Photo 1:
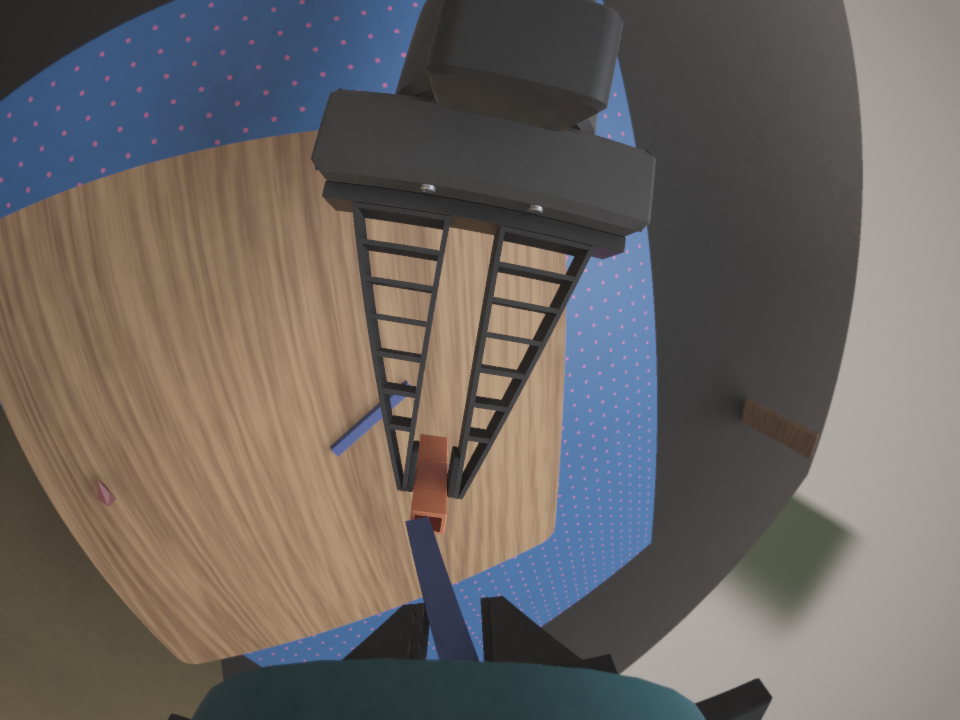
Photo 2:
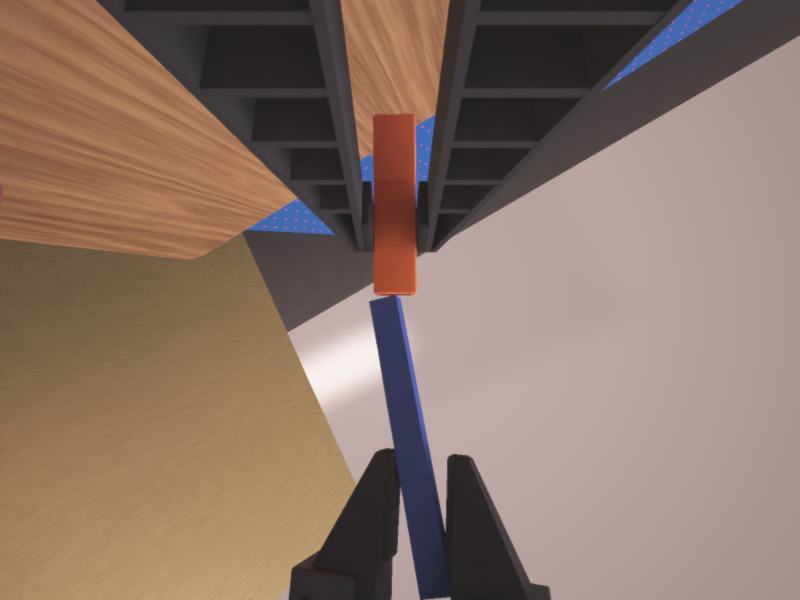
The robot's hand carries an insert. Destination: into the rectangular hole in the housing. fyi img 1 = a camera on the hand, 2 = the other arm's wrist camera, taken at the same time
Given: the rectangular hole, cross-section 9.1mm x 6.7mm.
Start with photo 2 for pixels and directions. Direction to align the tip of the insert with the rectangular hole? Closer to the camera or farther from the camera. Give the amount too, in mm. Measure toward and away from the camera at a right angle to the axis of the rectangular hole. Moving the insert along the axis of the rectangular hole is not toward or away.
Closer, 0.2 mm

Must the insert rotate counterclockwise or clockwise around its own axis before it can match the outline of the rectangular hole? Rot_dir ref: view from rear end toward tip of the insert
Clockwise

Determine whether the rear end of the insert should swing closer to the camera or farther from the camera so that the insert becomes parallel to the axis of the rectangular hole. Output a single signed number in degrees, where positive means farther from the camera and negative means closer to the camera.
+13

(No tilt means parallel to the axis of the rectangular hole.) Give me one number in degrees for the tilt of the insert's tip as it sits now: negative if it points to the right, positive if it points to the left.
+10°

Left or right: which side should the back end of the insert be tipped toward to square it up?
Left
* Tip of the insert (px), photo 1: (418, 525)
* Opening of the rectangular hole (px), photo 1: (427, 523)
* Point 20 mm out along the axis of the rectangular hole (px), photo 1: (424, 567)
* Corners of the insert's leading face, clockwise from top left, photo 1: (405, 521), (428, 516), (431, 530), (407, 534)
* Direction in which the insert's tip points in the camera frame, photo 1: [-0.27, -0.16, 0.95]
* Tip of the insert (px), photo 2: (385, 299)
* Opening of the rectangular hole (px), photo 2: (395, 294)
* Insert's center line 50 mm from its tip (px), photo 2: (418, 484)
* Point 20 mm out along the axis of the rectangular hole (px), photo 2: (395, 364)
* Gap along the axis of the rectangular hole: 1.5 mm
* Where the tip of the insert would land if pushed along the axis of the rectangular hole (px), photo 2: (385, 294)
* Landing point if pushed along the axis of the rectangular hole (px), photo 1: (418, 522)

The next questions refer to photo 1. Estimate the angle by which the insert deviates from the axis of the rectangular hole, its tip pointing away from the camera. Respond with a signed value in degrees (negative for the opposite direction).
+12

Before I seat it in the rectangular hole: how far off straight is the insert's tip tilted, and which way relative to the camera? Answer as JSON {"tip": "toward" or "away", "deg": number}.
{"tip": "away", "deg": 12}

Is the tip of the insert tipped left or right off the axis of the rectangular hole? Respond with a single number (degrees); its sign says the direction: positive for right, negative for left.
-11
